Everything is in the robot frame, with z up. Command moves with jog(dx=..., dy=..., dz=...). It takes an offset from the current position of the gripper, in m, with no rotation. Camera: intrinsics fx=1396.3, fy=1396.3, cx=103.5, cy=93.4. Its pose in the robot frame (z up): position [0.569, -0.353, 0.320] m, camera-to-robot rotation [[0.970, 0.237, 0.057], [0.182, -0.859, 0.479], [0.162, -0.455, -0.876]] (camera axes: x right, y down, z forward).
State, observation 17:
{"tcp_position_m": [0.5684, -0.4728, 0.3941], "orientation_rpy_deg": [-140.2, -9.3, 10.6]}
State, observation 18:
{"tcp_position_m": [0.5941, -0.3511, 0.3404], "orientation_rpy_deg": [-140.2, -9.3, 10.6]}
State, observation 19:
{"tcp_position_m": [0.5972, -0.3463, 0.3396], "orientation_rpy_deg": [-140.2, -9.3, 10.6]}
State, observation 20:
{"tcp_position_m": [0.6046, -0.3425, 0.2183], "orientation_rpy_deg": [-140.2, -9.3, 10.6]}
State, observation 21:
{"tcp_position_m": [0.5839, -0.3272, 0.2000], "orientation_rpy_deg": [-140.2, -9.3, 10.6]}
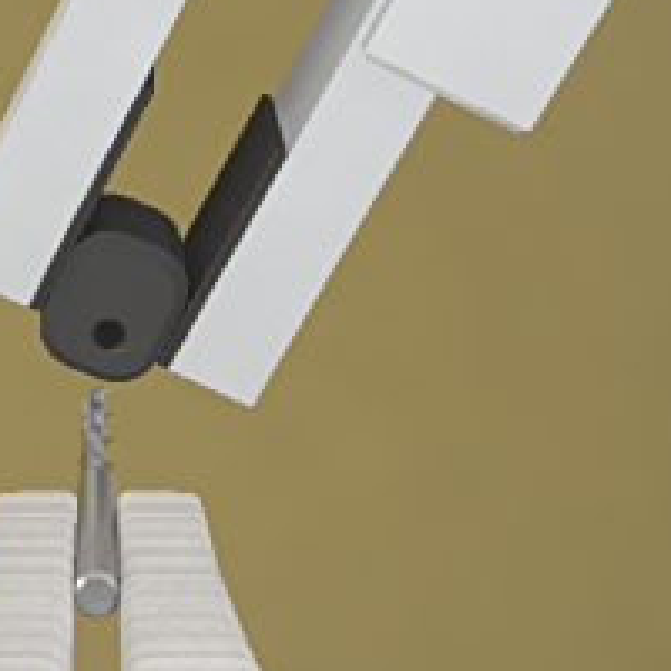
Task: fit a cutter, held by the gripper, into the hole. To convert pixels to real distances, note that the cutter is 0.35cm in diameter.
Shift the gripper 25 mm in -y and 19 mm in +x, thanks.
jog(dx=0.0190, dy=-0.0250, dz=0.0000)
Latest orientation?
[-140.2, -9.3, 10.6]
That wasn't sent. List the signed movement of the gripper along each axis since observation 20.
[-0.0207, 0.0153, -0.0183]
